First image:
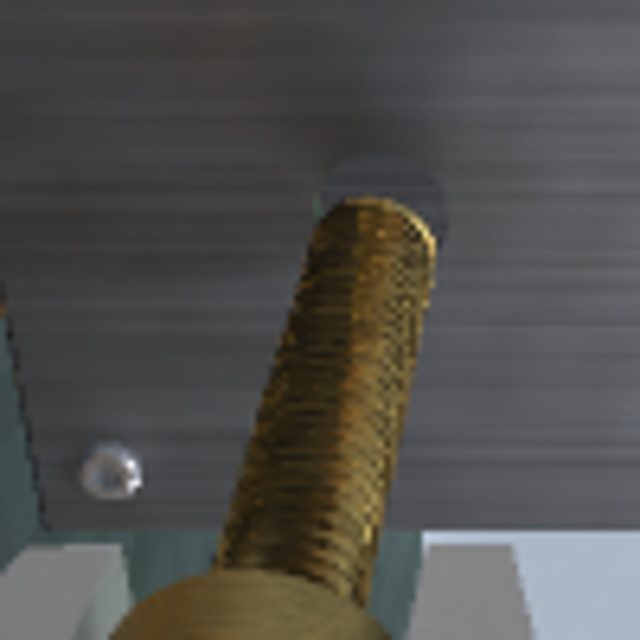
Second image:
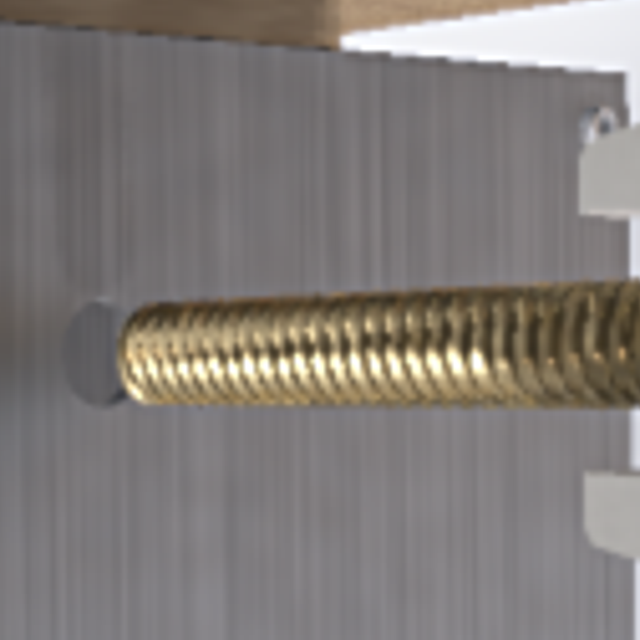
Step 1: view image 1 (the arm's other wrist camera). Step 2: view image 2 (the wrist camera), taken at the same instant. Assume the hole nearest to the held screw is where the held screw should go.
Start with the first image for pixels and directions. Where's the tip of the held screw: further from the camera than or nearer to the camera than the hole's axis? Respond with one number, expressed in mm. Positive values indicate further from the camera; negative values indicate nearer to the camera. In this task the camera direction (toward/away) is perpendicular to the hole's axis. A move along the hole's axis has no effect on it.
0.0
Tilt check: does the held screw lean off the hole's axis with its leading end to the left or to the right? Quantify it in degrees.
0°
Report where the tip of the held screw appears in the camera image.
(373, 250)
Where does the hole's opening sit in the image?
(382, 212)
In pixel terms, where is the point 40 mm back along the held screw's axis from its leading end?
(282, 614)
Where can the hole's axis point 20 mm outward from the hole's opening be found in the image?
(347, 364)
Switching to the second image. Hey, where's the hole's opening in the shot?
(102, 354)
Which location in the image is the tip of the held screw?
(151, 353)
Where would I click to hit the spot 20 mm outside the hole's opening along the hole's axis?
(301, 352)
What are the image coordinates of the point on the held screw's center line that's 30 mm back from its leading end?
(489, 346)
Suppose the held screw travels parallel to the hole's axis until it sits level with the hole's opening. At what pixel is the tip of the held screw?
(102, 354)
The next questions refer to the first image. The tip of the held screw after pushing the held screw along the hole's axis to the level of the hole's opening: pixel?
(382, 212)
